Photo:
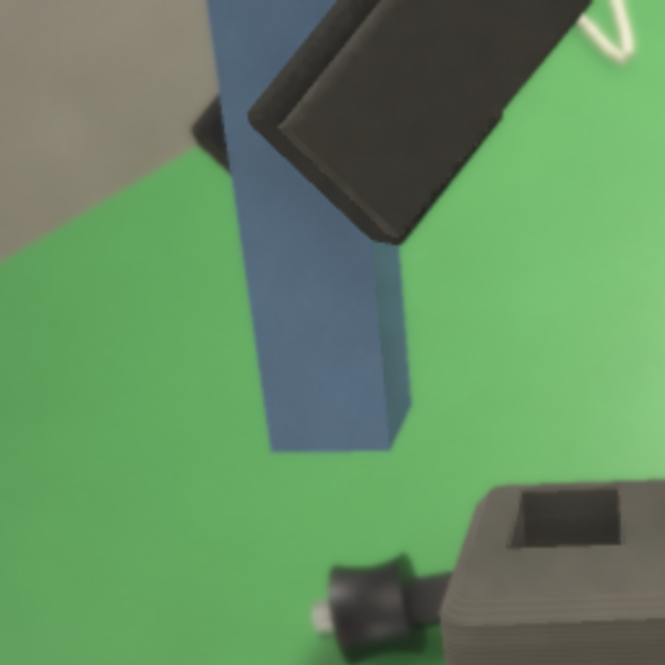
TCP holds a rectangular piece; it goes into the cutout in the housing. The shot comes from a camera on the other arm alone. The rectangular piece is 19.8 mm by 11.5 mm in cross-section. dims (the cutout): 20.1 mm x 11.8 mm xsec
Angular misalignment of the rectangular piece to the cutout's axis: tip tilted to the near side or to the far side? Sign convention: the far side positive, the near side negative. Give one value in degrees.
1
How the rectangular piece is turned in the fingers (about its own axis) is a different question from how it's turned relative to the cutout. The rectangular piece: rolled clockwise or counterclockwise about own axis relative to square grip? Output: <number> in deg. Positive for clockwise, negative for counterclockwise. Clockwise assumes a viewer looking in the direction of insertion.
25
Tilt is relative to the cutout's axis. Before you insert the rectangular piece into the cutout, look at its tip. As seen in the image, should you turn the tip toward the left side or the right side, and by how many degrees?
The right side, 2 degrees
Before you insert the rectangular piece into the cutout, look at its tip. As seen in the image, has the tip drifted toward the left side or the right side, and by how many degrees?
The left side, 2 degrees
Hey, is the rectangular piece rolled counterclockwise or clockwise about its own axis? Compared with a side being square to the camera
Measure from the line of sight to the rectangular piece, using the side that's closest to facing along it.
Clockwise
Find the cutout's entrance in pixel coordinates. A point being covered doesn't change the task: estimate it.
[568, 514]
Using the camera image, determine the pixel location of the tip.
[347, 426]
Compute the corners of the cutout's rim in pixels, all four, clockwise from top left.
[521, 489], [618, 486], [622, 543], [508, 547]
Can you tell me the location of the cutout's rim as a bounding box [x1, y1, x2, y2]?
[508, 486, 622, 547]
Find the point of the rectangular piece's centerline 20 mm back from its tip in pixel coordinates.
[326, 227]
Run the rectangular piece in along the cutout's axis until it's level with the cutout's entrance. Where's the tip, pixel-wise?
[362, 522]
